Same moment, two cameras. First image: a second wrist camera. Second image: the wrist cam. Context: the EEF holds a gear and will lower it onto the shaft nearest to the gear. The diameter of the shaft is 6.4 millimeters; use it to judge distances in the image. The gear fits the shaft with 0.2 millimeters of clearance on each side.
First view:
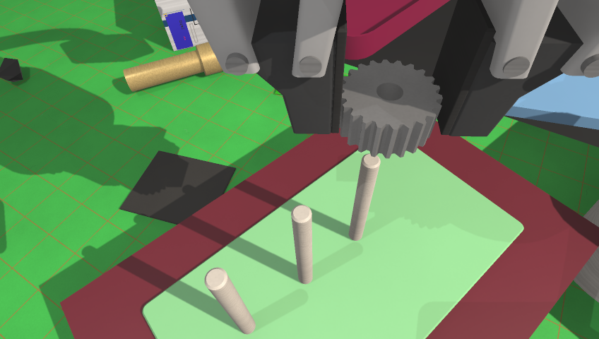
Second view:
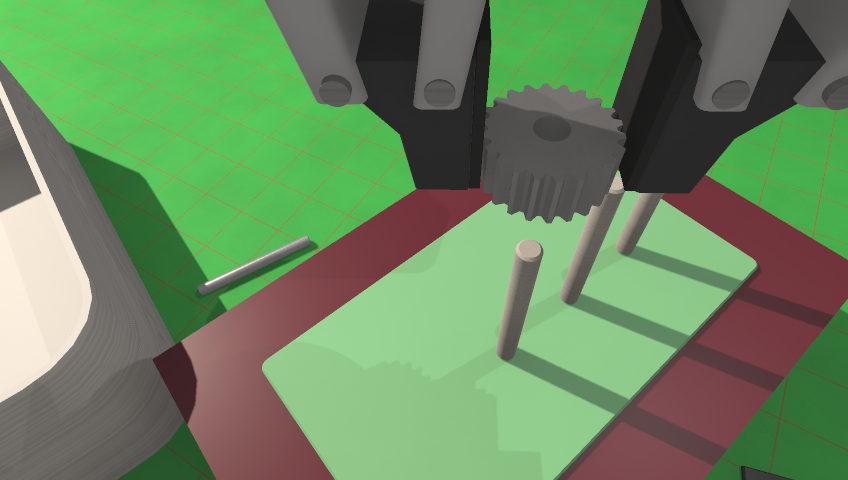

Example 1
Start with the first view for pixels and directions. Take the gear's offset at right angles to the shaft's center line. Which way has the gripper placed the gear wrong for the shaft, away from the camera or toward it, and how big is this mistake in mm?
Toward the camera, 3 mm.

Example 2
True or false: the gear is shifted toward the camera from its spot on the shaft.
True

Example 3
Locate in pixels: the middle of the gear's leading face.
(383, 121)

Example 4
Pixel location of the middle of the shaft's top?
(371, 159)

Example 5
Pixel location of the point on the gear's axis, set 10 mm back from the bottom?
(389, 94)

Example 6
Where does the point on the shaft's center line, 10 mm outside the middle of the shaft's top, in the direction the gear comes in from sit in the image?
(375, 140)

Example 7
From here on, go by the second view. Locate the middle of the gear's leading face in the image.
(542, 171)

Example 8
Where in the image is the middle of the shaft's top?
(530, 248)

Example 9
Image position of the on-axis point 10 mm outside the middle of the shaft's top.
(536, 222)

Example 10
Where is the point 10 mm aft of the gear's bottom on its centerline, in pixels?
(551, 133)

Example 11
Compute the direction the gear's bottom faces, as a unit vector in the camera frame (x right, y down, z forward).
[0.04, 0.59, 0.81]

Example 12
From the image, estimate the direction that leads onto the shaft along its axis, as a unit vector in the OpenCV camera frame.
[0.04, 0.59, 0.81]

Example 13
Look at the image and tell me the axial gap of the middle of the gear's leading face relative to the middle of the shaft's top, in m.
0.022 m

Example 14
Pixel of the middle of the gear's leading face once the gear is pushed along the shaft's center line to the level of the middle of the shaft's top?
(527, 236)

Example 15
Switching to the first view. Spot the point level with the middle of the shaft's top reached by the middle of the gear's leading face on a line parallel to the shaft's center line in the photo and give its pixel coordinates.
(372, 167)

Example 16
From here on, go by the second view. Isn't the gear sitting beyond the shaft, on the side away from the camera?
Yes
